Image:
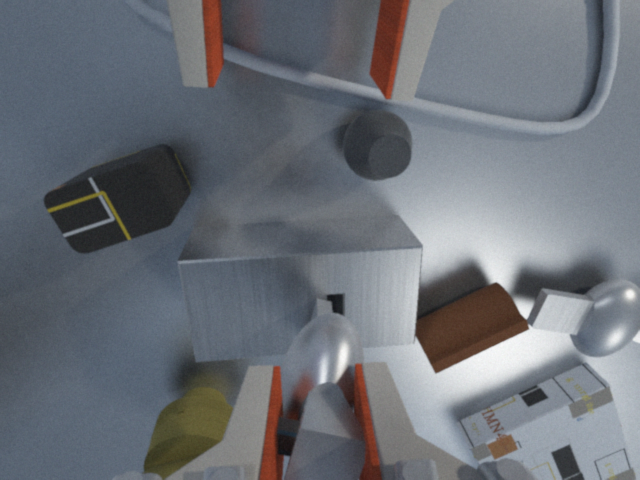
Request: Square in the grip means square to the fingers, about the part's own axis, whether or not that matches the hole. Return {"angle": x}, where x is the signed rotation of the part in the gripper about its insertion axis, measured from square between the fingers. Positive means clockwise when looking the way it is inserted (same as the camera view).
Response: {"angle": 16}
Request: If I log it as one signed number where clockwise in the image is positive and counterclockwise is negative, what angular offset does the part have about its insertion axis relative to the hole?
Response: 17°
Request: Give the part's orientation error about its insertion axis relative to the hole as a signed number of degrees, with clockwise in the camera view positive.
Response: 17°
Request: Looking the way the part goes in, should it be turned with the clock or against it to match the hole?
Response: Against it
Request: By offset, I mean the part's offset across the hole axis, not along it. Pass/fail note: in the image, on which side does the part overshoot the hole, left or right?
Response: Left
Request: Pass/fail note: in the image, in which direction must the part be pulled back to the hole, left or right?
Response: Right
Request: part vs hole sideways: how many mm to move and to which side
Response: 6 mm, right
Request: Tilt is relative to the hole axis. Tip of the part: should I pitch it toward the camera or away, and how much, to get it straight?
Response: Toward, 9°
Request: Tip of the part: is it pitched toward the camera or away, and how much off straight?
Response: Away, 9°
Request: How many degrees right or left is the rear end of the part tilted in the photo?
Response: 3° left.
